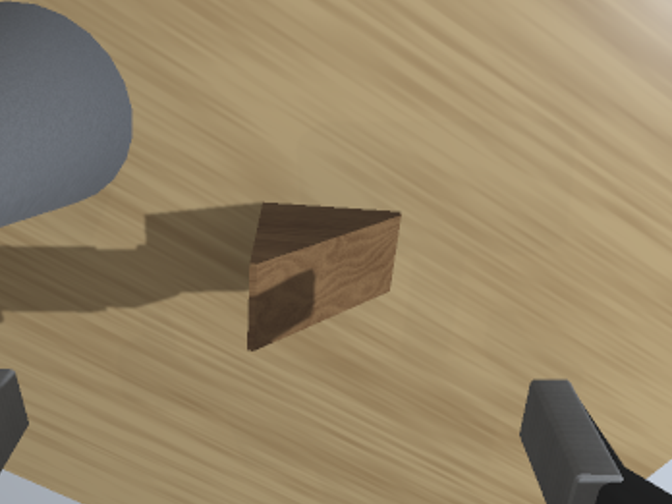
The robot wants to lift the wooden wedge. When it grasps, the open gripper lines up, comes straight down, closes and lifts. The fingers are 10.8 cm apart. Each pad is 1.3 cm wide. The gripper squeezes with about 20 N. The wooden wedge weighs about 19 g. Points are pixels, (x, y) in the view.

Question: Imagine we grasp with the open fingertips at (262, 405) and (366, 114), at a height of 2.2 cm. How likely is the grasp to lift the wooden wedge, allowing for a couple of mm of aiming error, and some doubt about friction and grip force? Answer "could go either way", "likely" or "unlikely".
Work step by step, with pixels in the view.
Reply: Way in: clear.
The fingers overlap it by 1.7 cm from their tips.
Width at the pads: 3.1 cm
Once gripped, the pads press on it about 15° from head-on.
Weight: about 19 g
Center of mass: (307, 265), 0.2 cm horizontally from the middle of where it's gripped
The pads can hold that.
Answer: likely
